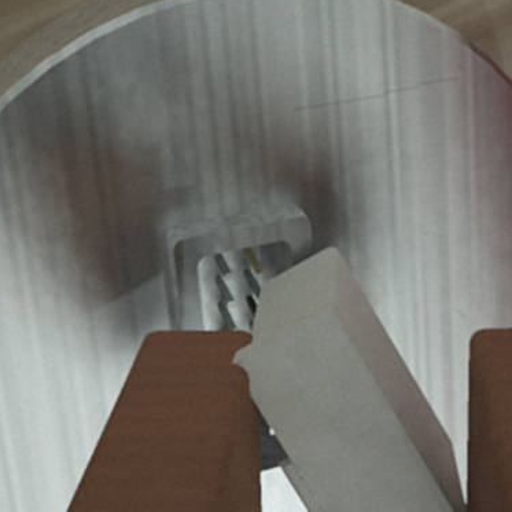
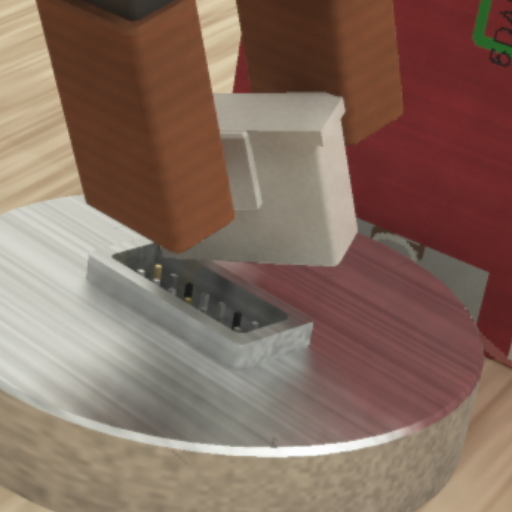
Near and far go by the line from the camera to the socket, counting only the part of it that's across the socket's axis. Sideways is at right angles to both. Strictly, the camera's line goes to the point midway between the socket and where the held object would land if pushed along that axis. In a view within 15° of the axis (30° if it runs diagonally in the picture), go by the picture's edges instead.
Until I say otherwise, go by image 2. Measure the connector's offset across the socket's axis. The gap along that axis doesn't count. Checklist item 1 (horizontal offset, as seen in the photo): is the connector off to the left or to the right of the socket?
Right
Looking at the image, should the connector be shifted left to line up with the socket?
Yes
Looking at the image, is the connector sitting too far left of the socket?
No
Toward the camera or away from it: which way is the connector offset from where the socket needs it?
Away
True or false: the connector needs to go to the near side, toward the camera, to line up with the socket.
True
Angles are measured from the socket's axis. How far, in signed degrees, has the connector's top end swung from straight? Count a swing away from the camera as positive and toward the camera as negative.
-8°
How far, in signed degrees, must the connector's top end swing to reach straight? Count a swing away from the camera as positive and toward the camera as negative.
+8°
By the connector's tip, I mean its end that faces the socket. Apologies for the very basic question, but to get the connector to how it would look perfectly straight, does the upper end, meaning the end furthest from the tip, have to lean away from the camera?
Yes
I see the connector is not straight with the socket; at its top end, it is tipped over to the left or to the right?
It is tipped to the left.
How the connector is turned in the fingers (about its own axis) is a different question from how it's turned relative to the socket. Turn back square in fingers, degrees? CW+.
+29°
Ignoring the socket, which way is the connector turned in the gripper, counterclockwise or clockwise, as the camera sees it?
It's turned counterclockwise in the gripper.
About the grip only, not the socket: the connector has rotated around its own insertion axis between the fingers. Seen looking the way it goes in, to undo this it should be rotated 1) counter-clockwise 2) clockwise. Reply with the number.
2
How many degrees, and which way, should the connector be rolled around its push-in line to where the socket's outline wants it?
25° clockwise.
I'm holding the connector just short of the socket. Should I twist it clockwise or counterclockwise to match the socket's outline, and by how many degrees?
Clockwise, 25 degrees.
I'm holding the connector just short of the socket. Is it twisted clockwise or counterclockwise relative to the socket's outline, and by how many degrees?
Counterclockwise, 25 degrees.
